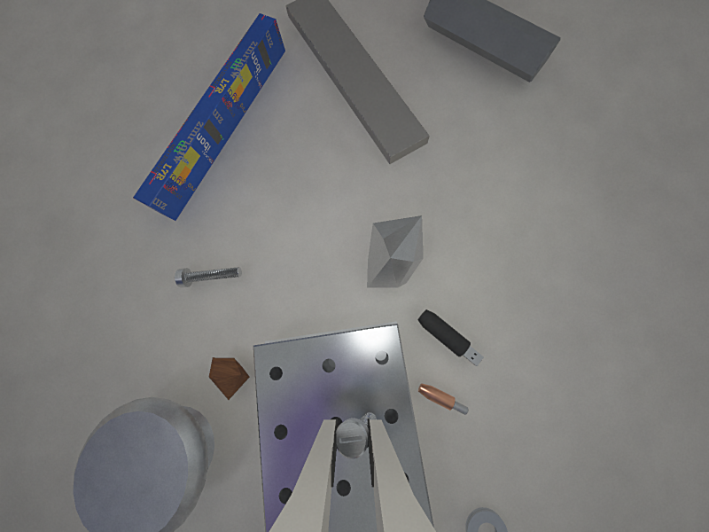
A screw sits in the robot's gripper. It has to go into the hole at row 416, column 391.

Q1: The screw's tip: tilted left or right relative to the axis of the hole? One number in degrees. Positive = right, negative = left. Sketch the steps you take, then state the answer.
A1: Tip at (370, 419)
30 mm back along its center line: (359, 430)
If it were straight, that would be at (370, 436)
The difference has a component of 10.6 px left
At about 2.02 px/mm, that's 10.6 / 2.02 = 5.2 mm
Its tail end leans asin(5.2 / 30) = 10° that way, so its tip points right
Final answer: 10
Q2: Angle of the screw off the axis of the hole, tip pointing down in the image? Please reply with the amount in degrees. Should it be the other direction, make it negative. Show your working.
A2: Tip at (370, 419)
30 mm back along its center line: (359, 430)
If it were straight, that would be at (370, 436)
The difference has a component of 5.6 px up in the image
At about 2.24 px/mm, that's 5.6 / 2.24 = 2.5 mm
Its tail end leans asin(2.5 / 30) = 5° that way, so its tip points down in the image
Final answer: 5
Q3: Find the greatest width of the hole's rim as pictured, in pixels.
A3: 15
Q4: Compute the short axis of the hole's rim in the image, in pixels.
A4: 14
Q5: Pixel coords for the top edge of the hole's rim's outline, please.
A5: (391, 408)
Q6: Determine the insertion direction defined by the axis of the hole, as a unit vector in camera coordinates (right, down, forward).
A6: [0.06, 0.23, 0.97]
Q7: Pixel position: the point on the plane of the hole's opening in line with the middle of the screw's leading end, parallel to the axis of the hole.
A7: (370, 417)
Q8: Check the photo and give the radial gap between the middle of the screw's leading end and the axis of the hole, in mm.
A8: 12.8
